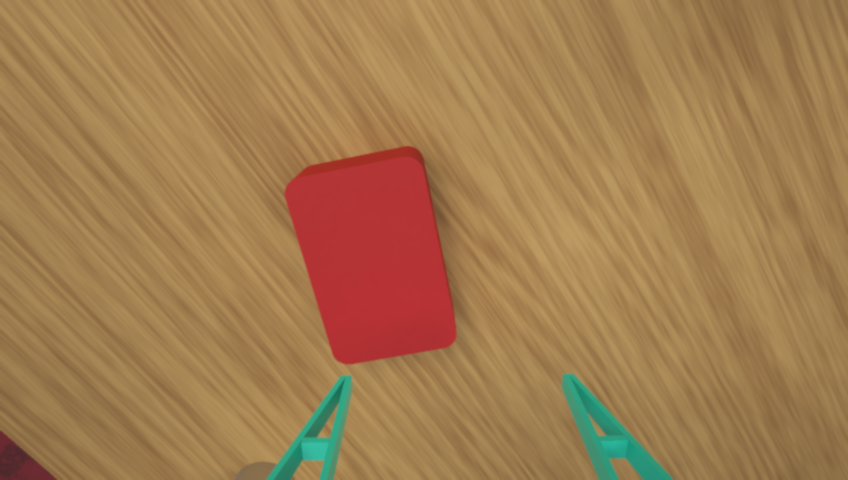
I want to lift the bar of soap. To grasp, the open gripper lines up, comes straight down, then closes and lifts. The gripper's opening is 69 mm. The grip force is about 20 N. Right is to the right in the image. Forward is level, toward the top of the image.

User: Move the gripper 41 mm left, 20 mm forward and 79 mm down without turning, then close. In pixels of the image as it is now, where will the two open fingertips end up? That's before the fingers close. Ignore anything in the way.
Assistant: [283, 243] and [432, 242]

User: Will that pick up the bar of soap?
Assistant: No
